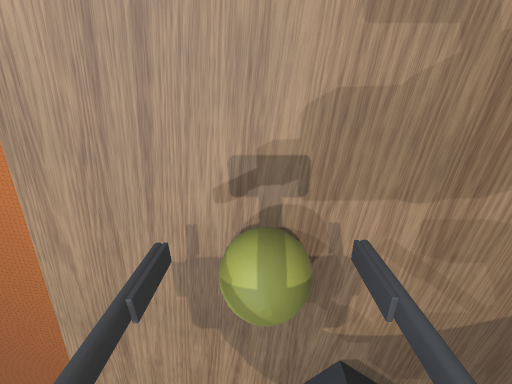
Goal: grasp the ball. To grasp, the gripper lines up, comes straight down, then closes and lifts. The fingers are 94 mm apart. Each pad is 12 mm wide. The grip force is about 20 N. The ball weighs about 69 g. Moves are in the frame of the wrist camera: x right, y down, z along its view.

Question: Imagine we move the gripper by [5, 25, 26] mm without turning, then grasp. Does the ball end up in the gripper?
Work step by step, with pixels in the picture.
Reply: Open fingertips: [193, 280] and [342, 279]
Their height above the table: 37 mm
Way in: clear.
The fingers overlap it by 23 mm from their tips.
Width at the pads: 58 mm
Once gripped, the pads press on it about 10° from head-on.
Weight: about 69 g
Center of mass: [265, 273], 1 mm horizontally from the middle of where it's gripped
The pads can hold that.
Answer: Yes.

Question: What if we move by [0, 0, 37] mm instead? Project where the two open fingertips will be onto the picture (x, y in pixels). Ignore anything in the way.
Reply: [190, 237] and [329, 235]

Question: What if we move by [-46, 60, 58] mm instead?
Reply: [139, 309] and [260, 308]

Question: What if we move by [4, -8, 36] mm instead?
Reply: [195, 226] and [335, 224]

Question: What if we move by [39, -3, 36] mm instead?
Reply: [246, 233] and [387, 231]
